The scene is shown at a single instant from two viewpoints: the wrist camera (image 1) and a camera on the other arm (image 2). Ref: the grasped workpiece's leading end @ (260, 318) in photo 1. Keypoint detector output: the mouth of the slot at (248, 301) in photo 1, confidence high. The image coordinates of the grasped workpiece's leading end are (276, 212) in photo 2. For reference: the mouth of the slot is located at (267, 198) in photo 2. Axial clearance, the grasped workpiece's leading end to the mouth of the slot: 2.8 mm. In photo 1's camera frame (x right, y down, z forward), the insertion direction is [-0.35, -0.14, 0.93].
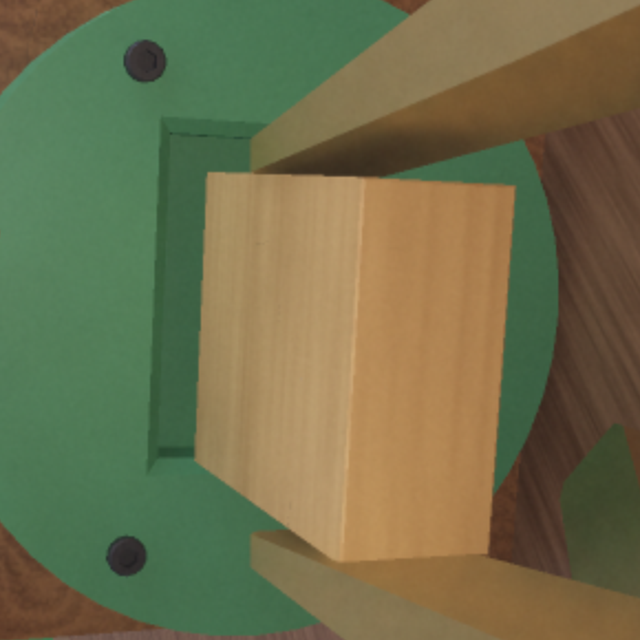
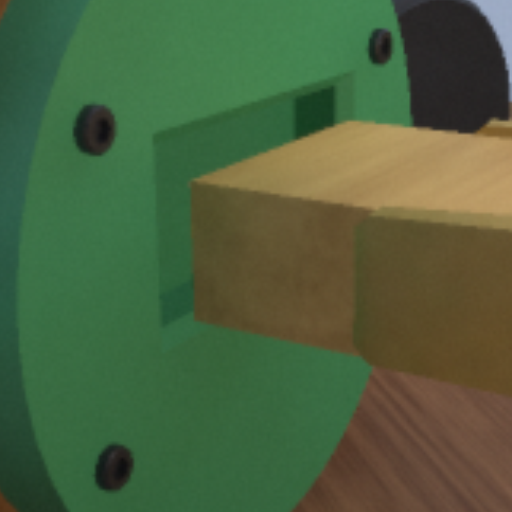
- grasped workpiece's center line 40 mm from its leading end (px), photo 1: (390, 361)
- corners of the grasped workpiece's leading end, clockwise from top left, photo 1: (206, 172), (326, 178), (311, 456), (194, 460)
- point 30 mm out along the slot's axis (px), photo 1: (335, 328)
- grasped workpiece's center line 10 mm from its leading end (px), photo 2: (343, 223)
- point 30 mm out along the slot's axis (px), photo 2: (477, 230)
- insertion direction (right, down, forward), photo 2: [-0.86, -0.15, 0.49]
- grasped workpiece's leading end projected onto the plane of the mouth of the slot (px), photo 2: (258, 209)
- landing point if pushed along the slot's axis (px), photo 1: (253, 316)
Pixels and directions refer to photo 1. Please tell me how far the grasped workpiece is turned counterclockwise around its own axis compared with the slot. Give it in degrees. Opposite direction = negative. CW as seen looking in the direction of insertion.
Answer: 0
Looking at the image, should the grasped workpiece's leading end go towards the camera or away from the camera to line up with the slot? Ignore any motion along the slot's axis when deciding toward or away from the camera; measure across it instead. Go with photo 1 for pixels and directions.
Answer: towards
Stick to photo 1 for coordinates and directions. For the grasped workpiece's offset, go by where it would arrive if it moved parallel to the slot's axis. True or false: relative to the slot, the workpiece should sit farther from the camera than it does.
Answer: False
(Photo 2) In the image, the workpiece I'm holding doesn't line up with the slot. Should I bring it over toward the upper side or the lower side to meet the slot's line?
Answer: upper
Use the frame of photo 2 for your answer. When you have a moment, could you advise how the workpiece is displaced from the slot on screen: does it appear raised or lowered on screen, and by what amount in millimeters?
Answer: Lowered, 1.6 mm
